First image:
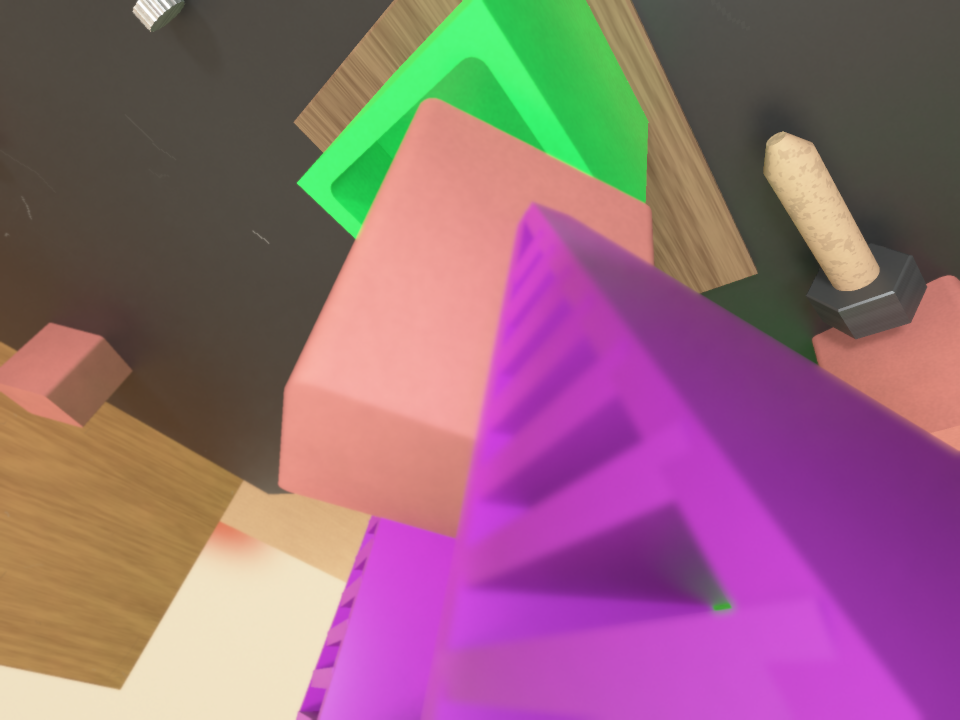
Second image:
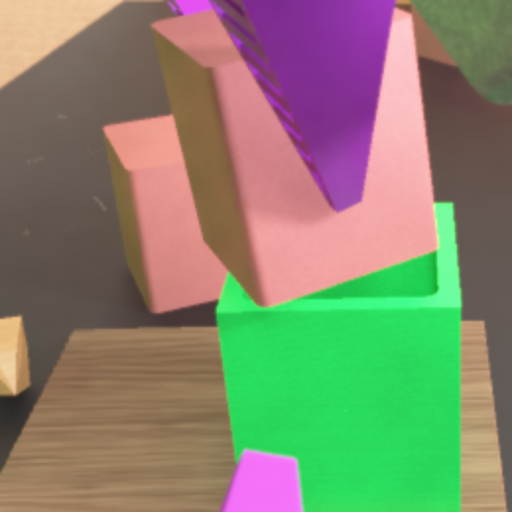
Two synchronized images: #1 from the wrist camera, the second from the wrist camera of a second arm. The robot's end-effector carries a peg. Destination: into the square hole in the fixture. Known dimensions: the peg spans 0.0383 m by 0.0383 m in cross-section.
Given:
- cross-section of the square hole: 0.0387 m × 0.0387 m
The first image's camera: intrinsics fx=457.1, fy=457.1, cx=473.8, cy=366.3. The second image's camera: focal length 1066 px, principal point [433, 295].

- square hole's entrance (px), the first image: [464, 218]
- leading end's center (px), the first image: [495, 244]
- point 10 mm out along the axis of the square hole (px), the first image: [449, 252]
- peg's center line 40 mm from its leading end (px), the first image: [447, 453]
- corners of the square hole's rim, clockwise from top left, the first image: [325, 189], [475, 47], [612, 250], [458, 319]
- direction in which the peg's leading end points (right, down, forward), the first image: [0.18, -0.82, 0.54]
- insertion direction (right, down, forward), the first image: [0.24, -0.77, 0.59]
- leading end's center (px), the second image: [317, 241]
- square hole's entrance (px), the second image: [344, 252]
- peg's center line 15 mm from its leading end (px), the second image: [304, 174]
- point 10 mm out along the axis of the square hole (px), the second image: [342, 209]
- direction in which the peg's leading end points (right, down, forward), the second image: [0.11, 0.86, 0.49]
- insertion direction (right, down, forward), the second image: [0.01, 0.87, 0.50]
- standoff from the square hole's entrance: 5.1 mm
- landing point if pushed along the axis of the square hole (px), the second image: [318, 263]
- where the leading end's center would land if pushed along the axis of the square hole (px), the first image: [500, 227]

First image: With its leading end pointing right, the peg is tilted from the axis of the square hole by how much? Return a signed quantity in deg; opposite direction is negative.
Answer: -4.6

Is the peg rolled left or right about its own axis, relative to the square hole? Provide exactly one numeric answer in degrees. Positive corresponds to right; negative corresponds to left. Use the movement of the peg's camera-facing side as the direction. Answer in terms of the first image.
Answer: -26.5

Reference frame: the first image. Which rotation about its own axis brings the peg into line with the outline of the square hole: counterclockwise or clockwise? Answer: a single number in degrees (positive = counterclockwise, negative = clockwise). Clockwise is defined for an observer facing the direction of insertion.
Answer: -26.5

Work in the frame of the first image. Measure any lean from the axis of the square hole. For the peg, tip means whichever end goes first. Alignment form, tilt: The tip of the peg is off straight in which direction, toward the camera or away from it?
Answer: The tip is off straight by 3.1° toward the camera.

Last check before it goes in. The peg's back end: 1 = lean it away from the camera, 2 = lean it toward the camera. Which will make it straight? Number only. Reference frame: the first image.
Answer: 2
